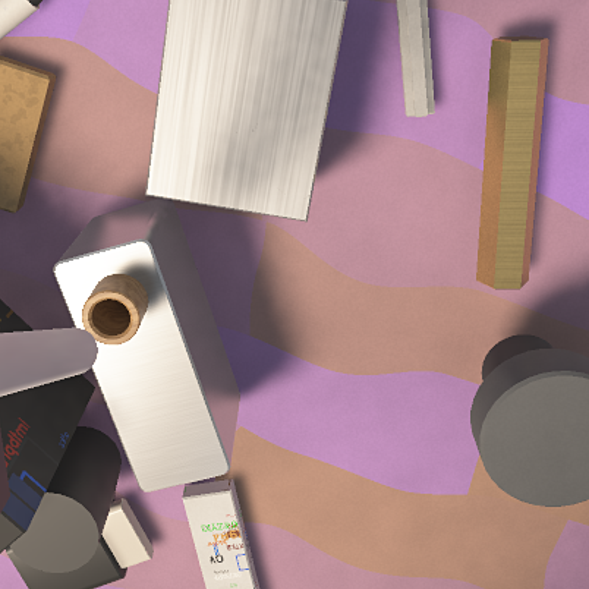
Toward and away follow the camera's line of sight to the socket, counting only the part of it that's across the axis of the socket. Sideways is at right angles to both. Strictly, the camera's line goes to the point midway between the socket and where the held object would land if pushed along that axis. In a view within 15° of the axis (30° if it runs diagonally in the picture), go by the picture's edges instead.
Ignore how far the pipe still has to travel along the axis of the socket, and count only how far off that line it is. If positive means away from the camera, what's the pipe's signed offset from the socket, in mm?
-7 mm
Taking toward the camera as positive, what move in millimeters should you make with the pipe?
-7 mm
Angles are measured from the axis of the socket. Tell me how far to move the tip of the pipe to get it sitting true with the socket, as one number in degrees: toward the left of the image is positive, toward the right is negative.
11.4°
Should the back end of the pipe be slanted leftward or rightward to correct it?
It should be slanted rightward.
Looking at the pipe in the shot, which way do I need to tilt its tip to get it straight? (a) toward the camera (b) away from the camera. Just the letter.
a
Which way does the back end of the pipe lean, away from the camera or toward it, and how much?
Toward the camera, 20.0 degrees.
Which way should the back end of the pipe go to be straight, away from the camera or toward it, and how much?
Away from the camera, 20.0 degrees.
